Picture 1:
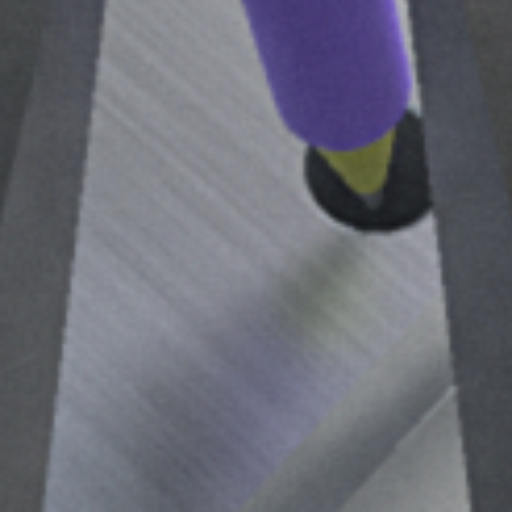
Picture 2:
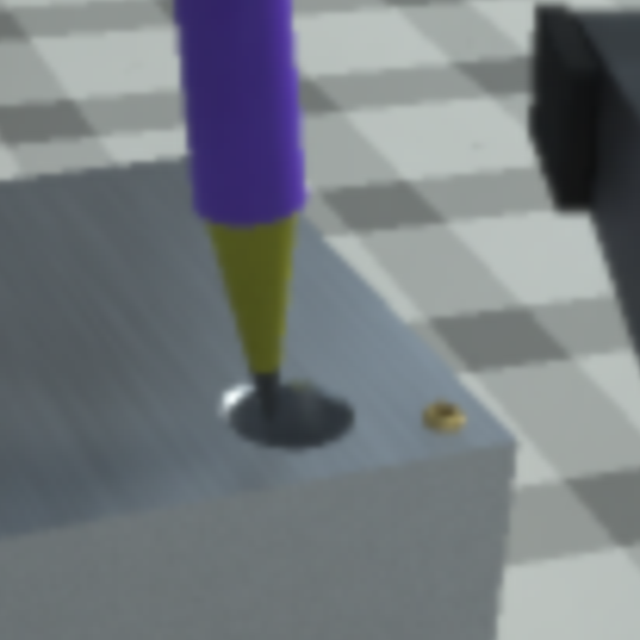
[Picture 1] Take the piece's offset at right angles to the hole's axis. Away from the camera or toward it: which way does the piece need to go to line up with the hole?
away
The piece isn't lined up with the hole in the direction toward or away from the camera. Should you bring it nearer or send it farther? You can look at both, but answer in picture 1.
Farther
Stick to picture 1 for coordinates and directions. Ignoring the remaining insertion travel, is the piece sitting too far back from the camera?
No.
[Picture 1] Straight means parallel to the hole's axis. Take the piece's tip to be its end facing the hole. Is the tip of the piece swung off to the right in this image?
Yes.
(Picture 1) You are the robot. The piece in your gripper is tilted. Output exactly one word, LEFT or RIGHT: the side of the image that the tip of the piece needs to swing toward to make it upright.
LEFT
